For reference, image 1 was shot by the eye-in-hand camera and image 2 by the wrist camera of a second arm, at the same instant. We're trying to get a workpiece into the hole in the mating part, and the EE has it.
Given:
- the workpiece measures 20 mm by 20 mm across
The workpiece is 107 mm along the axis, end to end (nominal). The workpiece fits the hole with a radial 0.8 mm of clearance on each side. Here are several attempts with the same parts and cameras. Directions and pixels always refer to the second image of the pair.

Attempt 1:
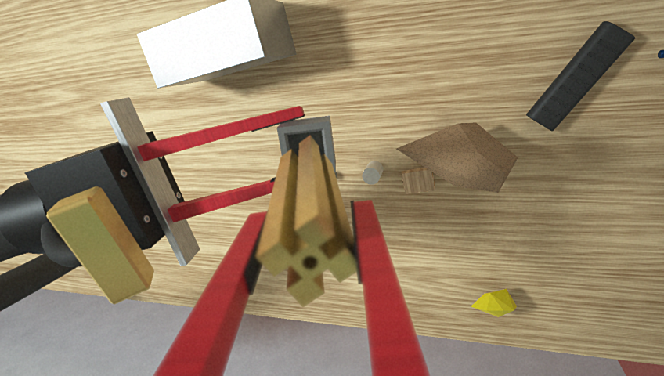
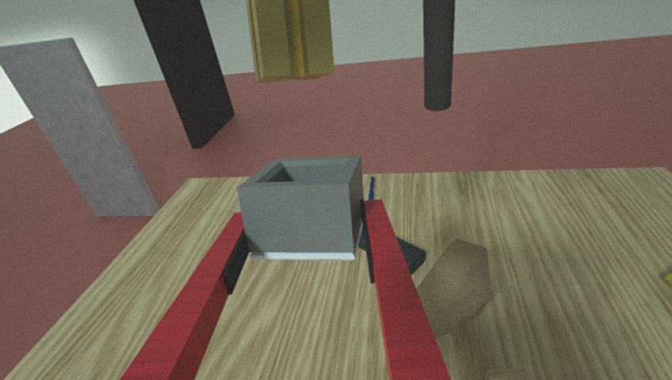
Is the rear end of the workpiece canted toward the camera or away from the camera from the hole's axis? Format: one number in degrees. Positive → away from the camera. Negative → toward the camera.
5.3
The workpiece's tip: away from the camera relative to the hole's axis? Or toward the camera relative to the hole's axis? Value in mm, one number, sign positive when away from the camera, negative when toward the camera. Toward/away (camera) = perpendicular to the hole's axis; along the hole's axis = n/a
2.6
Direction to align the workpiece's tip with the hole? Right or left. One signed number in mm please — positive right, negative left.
0.4
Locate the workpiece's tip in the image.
(292, 78)
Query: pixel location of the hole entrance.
(305, 169)
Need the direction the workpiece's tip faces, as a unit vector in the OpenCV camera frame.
[0.08, 0.97, 0.23]

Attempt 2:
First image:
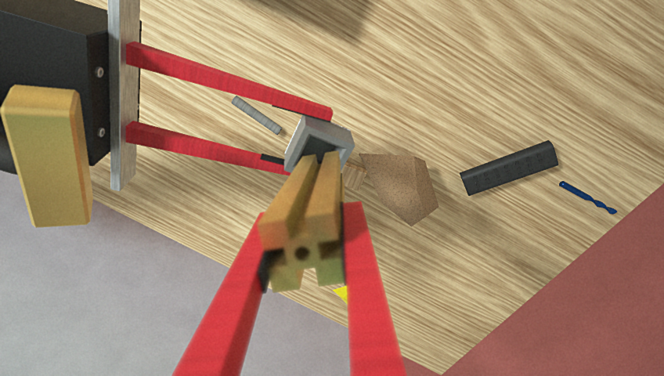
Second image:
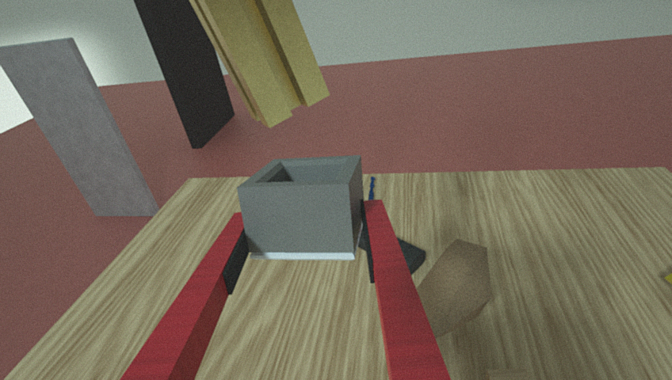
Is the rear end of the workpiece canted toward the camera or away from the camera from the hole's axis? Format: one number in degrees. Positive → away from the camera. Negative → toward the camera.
-10.0
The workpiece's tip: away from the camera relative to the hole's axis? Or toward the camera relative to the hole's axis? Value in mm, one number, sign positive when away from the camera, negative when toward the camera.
0.9
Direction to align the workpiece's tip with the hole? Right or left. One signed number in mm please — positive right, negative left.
2.7
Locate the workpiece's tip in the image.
(288, 107)
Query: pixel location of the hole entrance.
(305, 169)
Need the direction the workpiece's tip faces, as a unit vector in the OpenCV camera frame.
[0.36, 0.80, 0.48]

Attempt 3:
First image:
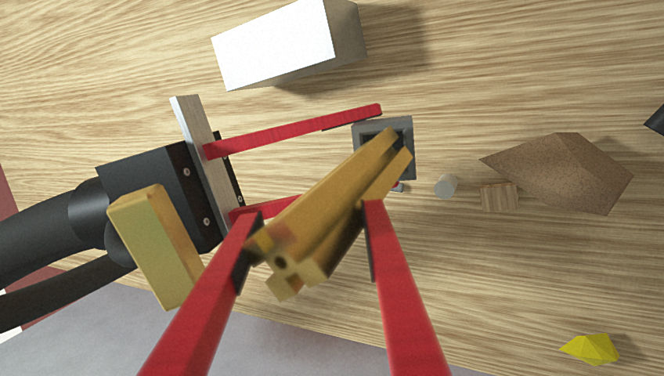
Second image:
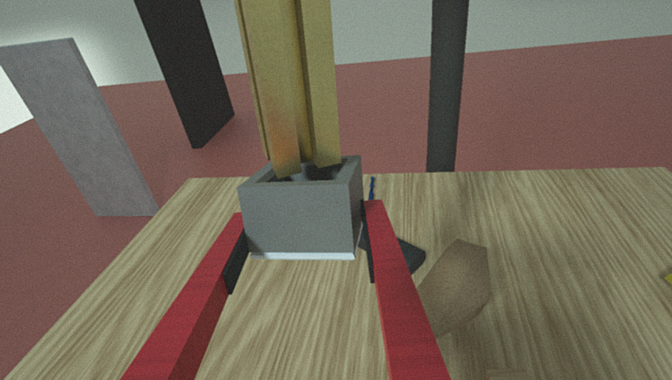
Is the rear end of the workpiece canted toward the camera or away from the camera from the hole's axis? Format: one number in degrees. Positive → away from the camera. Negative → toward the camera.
-14.1
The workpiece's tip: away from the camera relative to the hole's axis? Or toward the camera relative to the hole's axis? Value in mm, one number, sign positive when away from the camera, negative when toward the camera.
2.1
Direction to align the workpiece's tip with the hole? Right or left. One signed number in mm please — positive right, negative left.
1.0
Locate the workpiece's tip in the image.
(300, 156)
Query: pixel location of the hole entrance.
(305, 169)
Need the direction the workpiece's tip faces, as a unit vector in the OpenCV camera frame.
[0.07, 0.84, 0.54]

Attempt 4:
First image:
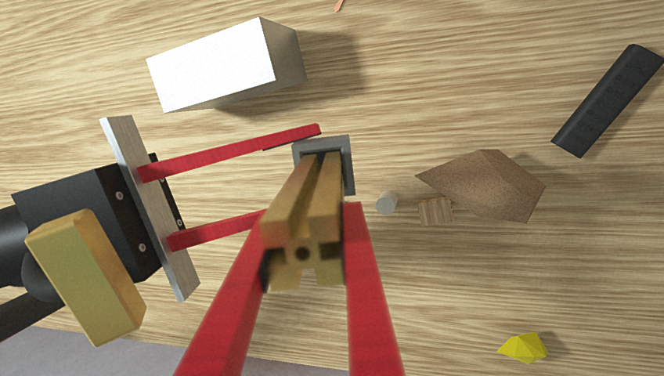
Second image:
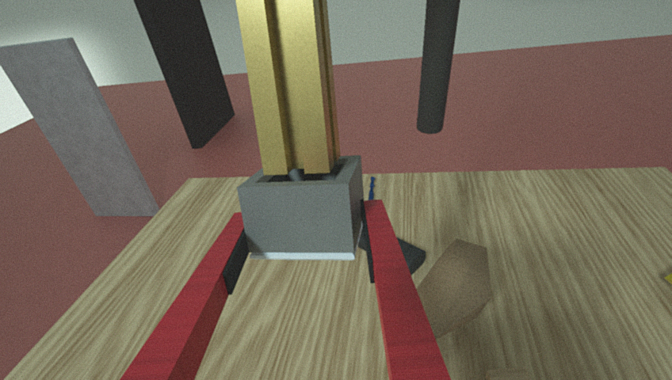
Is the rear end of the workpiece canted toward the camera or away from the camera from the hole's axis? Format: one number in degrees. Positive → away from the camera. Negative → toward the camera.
0.0
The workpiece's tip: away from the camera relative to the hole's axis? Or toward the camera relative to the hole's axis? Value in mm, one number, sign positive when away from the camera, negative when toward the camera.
0.0
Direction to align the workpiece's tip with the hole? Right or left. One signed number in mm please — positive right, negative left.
0.0
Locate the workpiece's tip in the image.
(304, 164)
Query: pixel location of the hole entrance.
(305, 169)
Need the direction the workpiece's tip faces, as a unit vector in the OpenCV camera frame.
[0.09, 0.94, 0.32]

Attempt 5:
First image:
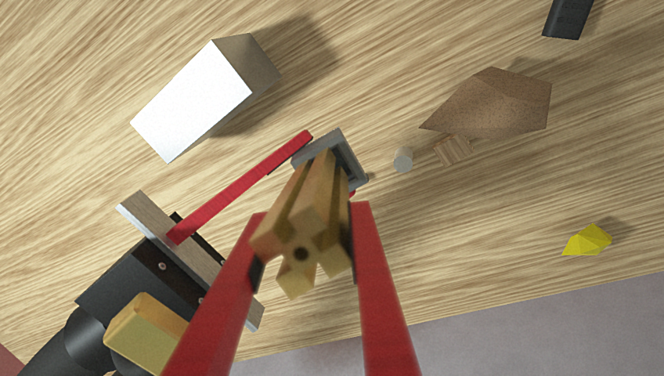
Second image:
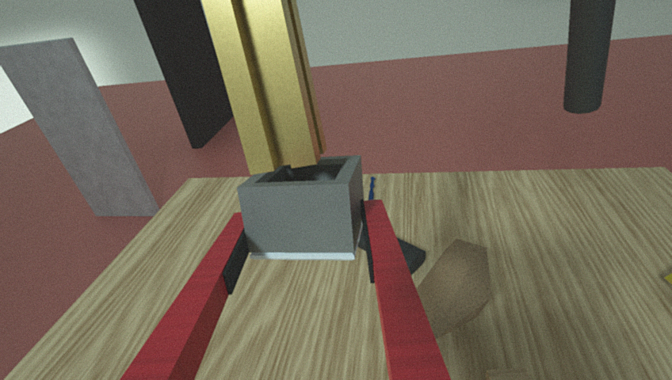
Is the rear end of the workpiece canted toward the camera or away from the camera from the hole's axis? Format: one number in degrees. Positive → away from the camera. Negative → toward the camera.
2.0
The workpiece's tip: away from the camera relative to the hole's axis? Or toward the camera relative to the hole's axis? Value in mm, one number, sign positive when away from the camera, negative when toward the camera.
-1.1
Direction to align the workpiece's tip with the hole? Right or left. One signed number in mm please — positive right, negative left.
4.0
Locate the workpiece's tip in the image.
(291, 161)
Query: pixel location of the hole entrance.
(305, 169)
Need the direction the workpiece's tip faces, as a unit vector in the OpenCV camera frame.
[0.19, 0.94, 0.29]

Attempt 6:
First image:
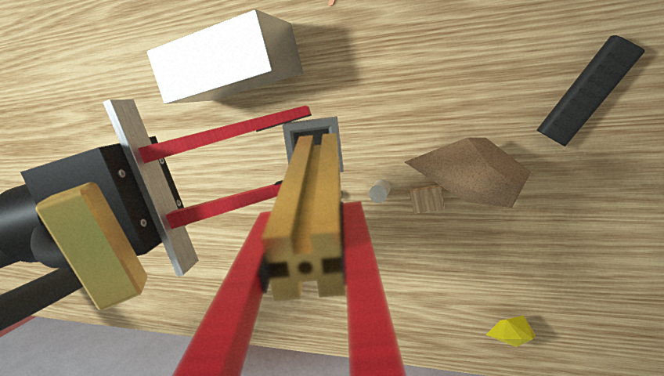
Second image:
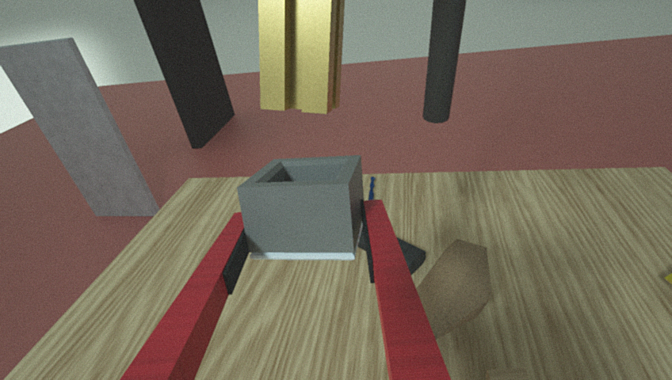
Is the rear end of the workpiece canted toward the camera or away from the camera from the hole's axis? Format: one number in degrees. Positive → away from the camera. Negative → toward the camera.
-1.7
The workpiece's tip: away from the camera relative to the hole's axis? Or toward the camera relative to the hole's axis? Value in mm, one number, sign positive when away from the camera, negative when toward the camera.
5.2
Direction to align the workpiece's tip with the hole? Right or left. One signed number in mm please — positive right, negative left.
-1.5
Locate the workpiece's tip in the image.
(302, 107)
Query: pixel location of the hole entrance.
(305, 169)
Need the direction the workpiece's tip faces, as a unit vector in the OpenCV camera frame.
[-0.05, 0.94, 0.34]
